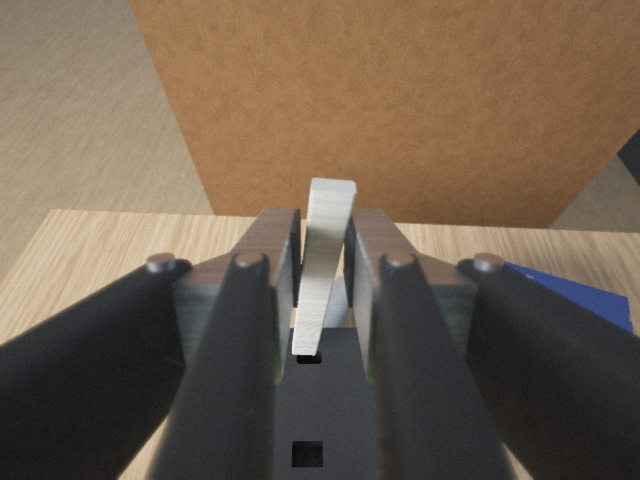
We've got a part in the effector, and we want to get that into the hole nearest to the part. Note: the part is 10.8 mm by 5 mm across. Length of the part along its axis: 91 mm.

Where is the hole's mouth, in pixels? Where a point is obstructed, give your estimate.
[309, 357]
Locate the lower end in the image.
[304, 349]
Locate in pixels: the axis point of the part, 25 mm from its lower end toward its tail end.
[309, 321]
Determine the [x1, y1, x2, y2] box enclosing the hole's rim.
[296, 350, 322, 363]
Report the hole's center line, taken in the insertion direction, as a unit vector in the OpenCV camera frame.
[0.00, 0.58, 0.81]
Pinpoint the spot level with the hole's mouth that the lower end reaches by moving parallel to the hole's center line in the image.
[304, 354]
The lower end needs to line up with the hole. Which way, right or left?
right
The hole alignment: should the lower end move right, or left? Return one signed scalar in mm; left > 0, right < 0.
-1.9
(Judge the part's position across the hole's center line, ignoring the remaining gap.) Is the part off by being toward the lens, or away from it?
Away from the lens, 1.6 mm.
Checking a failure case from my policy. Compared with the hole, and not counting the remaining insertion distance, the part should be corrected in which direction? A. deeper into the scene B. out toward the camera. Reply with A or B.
B
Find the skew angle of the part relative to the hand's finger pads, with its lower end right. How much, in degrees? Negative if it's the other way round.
-6.5
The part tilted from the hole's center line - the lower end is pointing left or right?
left
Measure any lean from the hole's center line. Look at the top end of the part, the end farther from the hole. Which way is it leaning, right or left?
Right
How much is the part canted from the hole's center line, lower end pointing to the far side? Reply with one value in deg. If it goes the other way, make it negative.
-6.1
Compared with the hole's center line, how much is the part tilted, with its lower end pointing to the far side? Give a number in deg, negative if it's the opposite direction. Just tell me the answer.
-6.1
